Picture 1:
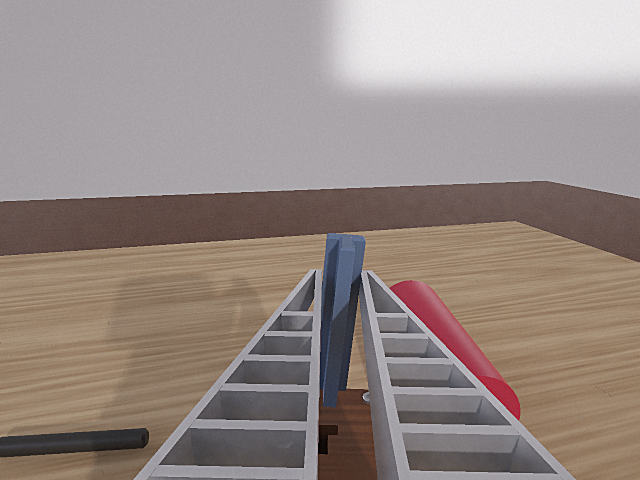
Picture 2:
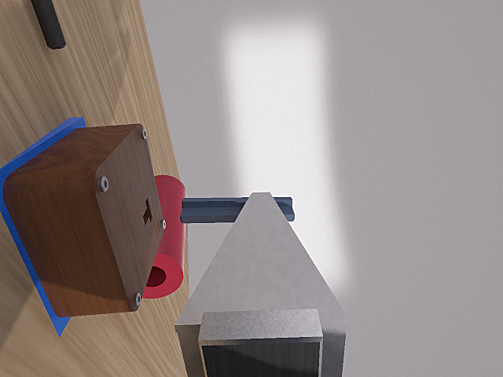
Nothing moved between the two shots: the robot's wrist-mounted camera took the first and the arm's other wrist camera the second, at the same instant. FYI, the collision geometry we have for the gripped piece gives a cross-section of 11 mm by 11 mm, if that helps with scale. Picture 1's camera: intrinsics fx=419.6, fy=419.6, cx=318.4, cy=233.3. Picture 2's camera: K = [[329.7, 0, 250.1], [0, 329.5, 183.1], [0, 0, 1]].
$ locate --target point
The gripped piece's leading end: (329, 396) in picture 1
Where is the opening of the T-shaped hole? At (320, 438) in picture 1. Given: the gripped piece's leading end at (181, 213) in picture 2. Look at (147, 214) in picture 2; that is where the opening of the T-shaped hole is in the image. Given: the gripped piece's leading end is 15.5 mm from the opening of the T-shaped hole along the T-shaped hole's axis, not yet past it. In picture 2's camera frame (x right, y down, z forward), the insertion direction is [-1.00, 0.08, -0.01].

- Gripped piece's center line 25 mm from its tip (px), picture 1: (336, 330)
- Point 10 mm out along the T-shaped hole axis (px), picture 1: (320, 415)
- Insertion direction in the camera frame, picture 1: [-0.01, 0.93, 0.36]
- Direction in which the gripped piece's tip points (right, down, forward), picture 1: [-0.08, 0.93, 0.36]
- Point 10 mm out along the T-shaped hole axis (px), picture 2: (168, 212)
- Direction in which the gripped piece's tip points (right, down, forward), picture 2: [-1.00, 0.01, -0.05]
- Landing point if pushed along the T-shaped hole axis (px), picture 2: (149, 216)
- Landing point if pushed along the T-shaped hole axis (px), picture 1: (328, 432)
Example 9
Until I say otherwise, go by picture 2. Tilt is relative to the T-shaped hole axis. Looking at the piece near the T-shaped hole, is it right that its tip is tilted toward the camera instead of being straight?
Yes
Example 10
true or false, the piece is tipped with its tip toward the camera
true
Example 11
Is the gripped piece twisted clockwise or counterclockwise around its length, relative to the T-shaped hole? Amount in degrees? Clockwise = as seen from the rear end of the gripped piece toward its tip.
0°
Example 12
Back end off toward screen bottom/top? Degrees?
Toward screen bottom, 4°
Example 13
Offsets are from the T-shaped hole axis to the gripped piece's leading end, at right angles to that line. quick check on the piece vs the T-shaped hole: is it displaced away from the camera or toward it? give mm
away from the camera, 3.5 mm
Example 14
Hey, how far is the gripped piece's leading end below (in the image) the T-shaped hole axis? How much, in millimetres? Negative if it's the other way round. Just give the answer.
0.9
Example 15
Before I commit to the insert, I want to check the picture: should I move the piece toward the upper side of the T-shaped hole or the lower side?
Move it toward the upper side in the picture.
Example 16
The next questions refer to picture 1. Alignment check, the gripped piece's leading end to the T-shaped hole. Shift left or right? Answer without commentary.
Left
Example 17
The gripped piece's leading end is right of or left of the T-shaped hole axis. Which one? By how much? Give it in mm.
2.5 mm right
